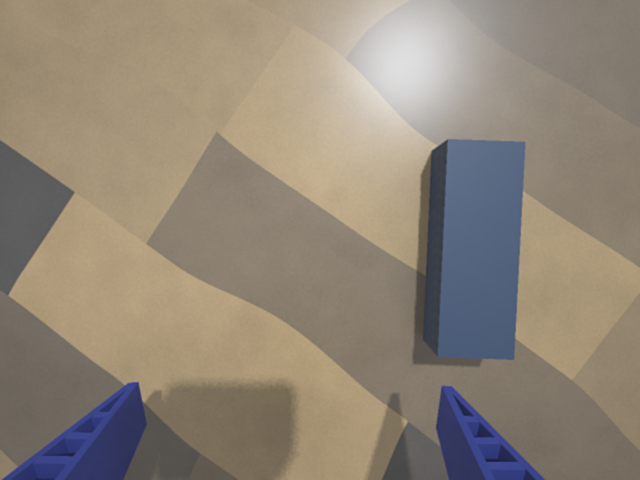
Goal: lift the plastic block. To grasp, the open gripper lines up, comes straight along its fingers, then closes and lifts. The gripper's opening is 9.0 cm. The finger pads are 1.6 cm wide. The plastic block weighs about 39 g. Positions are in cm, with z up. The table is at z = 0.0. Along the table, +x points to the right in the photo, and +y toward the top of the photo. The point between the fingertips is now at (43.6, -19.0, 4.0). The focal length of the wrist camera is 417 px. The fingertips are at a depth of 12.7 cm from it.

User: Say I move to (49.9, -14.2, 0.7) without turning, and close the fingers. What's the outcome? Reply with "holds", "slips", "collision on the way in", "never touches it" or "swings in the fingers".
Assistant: holds
